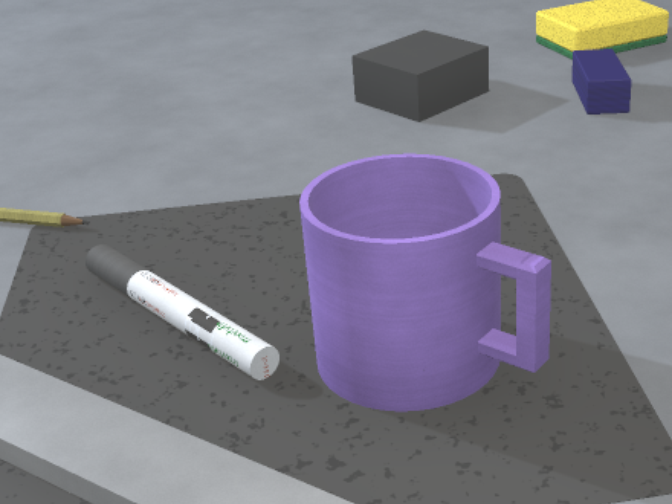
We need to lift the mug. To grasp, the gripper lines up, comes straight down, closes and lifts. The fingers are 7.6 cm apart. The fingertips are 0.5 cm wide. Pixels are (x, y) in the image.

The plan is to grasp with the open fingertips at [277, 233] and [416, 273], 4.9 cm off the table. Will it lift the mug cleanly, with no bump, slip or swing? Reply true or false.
true
